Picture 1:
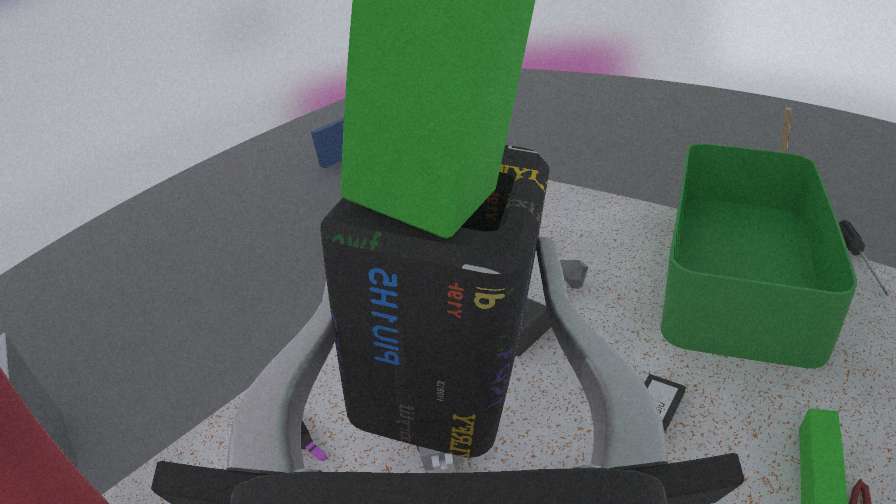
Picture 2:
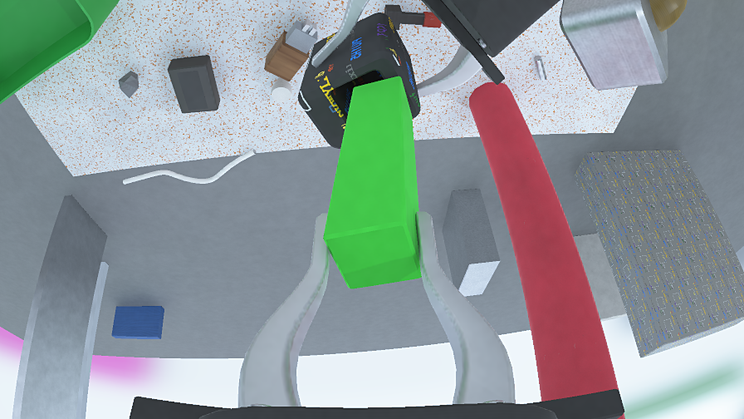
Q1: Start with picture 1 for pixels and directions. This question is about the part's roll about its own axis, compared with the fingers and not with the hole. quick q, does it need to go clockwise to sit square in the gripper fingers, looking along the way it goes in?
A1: yes

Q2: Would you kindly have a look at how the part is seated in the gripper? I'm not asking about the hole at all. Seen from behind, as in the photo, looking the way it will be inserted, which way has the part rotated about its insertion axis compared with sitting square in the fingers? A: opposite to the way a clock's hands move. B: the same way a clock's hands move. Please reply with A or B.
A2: A

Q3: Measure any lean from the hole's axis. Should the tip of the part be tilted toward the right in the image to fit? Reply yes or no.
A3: yes

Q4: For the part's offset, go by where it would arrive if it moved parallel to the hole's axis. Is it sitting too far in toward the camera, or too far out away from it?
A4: Too far in toward the camera

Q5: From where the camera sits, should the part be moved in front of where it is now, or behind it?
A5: behind

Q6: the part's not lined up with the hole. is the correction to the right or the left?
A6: to the right

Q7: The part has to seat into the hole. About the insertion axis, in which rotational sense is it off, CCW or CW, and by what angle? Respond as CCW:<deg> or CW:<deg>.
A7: CW:11

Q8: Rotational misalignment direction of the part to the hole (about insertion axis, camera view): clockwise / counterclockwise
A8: clockwise

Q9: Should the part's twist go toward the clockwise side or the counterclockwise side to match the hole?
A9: counterclockwise
